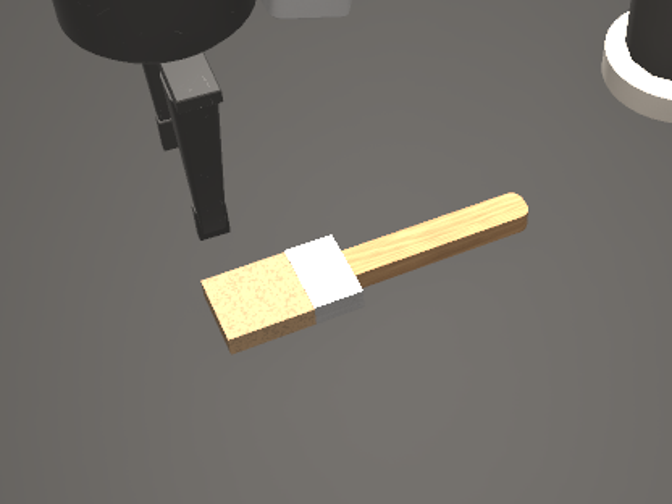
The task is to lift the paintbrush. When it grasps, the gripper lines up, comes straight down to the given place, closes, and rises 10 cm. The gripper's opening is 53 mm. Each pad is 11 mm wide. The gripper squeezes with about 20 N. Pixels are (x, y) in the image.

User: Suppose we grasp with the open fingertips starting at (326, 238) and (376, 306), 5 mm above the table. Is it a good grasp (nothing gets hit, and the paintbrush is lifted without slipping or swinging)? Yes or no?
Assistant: Yes
